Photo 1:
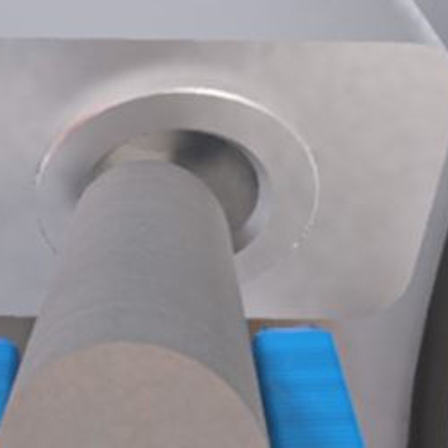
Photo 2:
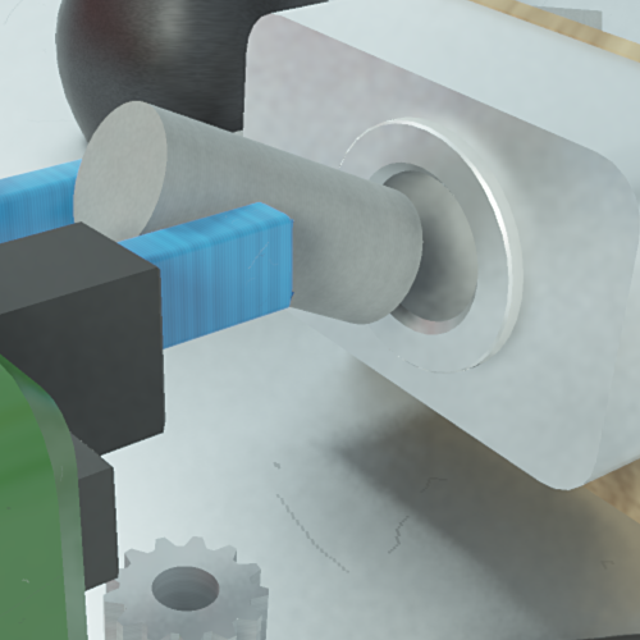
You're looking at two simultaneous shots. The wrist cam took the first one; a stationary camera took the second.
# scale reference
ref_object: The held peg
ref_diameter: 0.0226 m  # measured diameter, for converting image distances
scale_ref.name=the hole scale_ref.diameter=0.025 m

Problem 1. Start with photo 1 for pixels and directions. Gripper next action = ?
Tilt the held peg's back end 2.8 degrees right and 27.0 degrees farther from the camera, pivoting on its leading end. Move the held peg 4.4 mm right and 0.9 mm closer to the camera. Then slide it straight in.
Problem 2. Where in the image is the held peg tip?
(149, 239)
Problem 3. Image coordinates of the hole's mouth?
(176, 203)
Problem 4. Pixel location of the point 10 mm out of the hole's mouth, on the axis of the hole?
(183, 259)
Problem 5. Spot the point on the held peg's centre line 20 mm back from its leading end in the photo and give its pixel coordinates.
(144, 306)
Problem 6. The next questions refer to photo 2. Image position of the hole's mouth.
(413, 249)
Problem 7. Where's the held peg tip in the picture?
(370, 255)
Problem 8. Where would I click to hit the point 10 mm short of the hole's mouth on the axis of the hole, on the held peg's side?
(366, 265)
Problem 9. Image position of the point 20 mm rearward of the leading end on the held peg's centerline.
(277, 227)
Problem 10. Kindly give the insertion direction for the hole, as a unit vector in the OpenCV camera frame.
[0.83, -0.26, 0.49]
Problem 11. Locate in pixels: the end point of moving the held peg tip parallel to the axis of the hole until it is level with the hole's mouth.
(395, 247)
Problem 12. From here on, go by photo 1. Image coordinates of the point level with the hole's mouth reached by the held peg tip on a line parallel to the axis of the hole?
(146, 210)
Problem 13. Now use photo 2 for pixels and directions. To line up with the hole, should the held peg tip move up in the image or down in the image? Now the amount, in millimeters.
1.2 mm down
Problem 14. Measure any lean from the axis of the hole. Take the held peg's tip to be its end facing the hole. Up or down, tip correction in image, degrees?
Up 25.1°
